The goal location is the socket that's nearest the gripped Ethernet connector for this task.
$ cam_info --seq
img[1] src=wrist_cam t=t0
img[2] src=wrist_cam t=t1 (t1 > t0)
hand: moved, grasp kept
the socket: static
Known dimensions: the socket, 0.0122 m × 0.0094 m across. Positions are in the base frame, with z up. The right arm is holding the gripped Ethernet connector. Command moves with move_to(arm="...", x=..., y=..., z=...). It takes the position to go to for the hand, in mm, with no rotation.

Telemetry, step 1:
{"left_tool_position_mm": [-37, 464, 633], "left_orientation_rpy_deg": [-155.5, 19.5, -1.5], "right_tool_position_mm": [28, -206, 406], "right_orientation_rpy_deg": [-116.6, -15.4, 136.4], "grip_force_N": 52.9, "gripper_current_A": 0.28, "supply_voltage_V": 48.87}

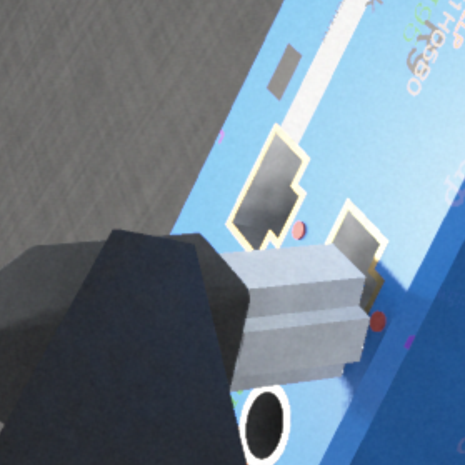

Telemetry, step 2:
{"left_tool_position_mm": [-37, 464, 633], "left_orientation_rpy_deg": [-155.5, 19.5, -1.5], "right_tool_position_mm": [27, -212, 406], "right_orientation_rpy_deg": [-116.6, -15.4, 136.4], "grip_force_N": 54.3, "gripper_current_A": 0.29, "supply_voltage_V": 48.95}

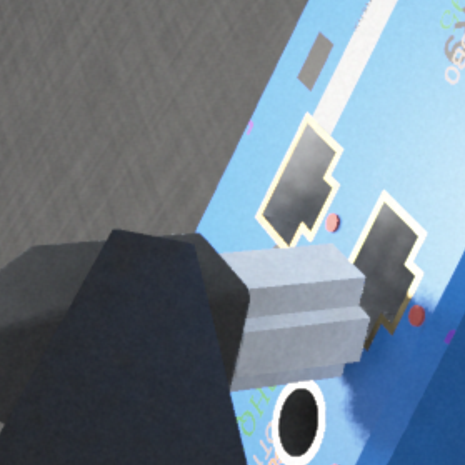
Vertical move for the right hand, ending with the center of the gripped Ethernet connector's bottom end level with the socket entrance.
move_to(arm="right", x=27, y=-212, z=404)

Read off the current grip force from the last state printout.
54.3 N
